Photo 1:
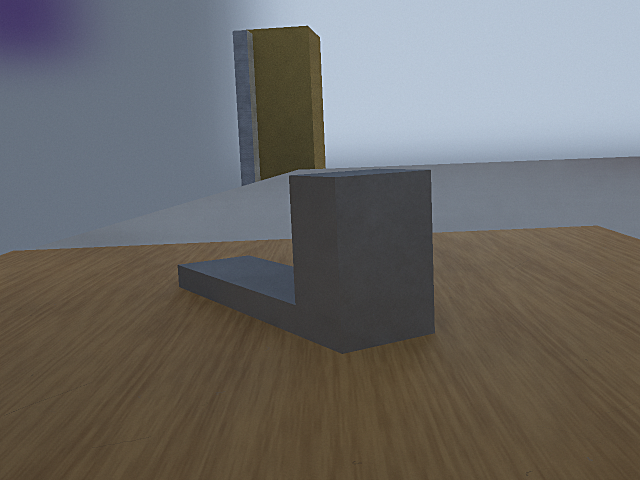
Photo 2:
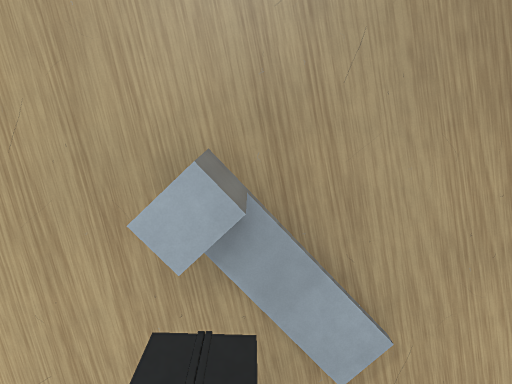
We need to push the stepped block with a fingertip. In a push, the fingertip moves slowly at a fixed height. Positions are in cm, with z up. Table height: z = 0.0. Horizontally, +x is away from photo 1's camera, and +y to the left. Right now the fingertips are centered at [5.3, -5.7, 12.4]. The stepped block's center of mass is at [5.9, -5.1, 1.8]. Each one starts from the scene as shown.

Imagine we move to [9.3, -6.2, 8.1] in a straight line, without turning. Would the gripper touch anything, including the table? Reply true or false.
false

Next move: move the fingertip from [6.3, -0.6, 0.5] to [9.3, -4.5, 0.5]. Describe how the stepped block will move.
It slides, and turns clockwise by about 40° (seen from above).

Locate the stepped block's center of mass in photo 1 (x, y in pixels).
[316, 271]

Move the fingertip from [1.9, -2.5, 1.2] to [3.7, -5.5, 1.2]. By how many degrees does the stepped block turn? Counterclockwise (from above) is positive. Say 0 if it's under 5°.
22
